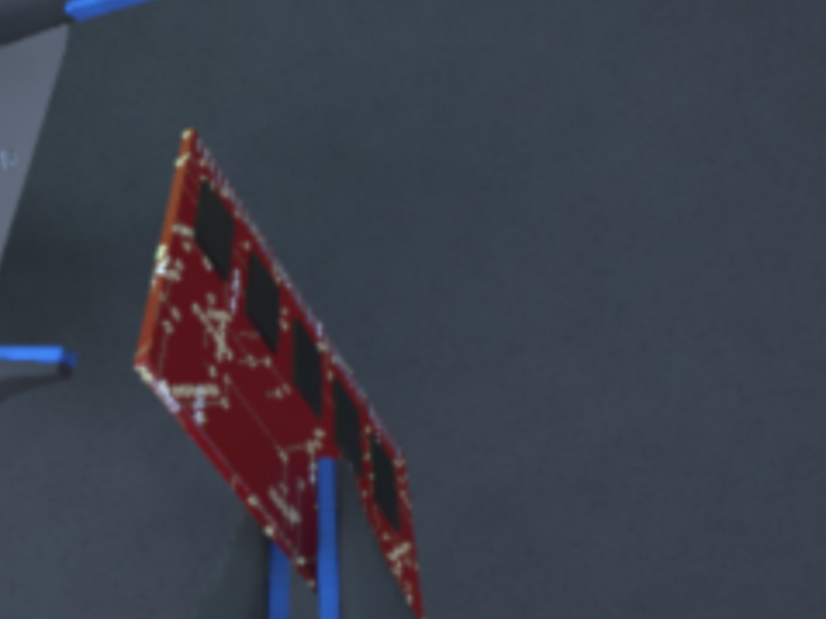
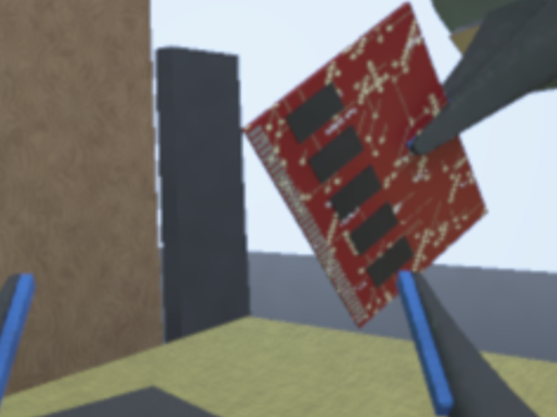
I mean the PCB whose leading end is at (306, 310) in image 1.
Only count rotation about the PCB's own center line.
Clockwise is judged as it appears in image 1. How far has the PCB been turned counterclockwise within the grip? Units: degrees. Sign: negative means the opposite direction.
27
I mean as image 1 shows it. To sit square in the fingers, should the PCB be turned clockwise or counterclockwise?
clockwise
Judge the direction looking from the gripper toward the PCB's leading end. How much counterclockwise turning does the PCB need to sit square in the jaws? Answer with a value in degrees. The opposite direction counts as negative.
-27
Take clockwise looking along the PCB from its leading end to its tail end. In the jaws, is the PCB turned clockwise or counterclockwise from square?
clockwise
